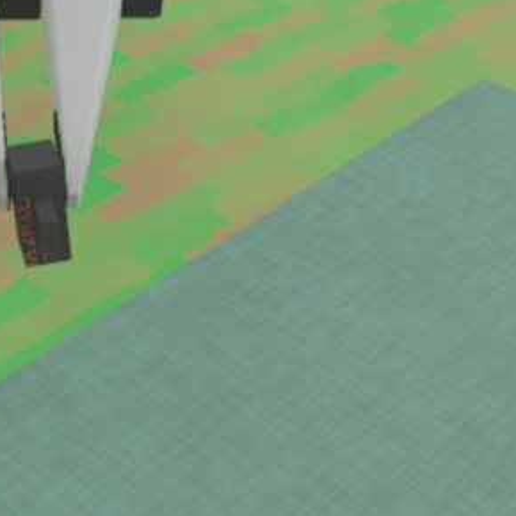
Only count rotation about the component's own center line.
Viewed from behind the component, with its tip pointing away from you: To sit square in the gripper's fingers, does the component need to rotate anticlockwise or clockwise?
Anticlockwise
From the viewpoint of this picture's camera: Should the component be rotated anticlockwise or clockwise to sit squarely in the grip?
Clockwise
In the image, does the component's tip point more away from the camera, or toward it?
Toward
